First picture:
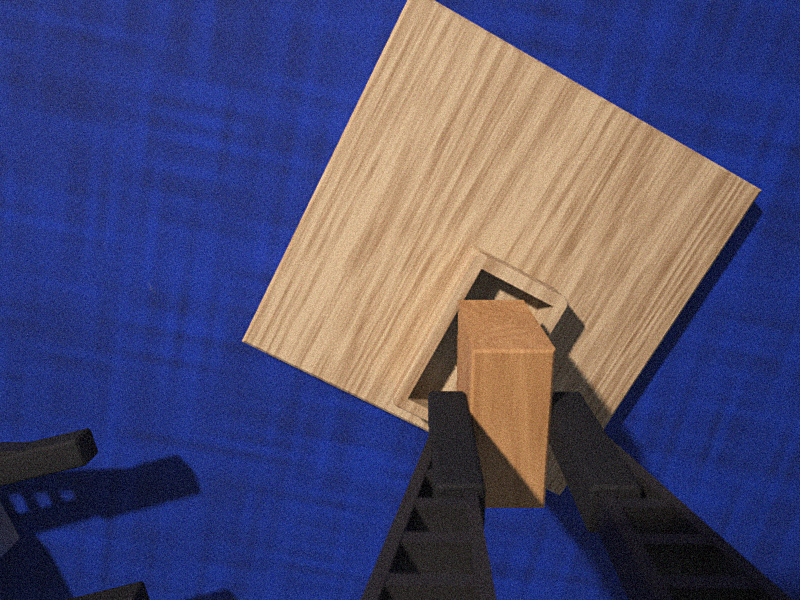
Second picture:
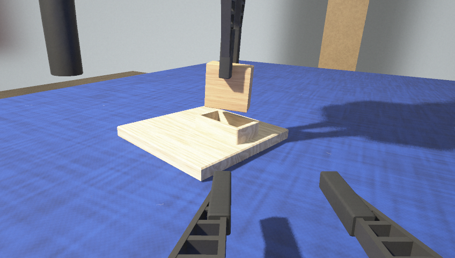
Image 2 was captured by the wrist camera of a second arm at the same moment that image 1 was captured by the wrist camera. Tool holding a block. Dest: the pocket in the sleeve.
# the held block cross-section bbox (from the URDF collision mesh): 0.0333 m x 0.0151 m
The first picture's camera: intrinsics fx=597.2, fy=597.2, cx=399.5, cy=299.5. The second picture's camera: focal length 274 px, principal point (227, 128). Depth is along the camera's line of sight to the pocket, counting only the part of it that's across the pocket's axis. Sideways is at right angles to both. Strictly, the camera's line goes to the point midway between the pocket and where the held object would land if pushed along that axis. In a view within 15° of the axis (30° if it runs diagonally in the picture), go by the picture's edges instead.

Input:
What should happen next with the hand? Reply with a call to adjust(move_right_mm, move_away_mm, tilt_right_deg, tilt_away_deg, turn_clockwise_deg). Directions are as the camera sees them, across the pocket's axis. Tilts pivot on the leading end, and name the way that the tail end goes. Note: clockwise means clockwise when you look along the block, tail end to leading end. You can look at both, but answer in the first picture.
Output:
adjust(-1.0, -0.4, 2, -1, 28)
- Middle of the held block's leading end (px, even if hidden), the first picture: (488, 365)
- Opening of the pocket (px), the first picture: (479, 353)
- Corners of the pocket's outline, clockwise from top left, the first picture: (481, 268), (553, 306), (476, 432), (407, 398)
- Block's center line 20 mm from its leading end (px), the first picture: (499, 401)
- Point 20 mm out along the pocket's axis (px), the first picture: (490, 382)
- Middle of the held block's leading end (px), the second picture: (227, 107)
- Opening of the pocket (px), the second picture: (226, 118)
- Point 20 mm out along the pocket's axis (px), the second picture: (227, 93)
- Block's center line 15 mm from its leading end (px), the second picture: (228, 88)
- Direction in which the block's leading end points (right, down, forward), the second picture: [-0.07, 0.93, 0.37]
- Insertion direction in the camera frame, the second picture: [-0.04, 0.94, 0.34]
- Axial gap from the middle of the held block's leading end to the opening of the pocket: 0.009 m
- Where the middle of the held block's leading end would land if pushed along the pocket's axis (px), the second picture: (227, 117)
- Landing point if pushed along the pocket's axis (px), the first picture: (483, 353)
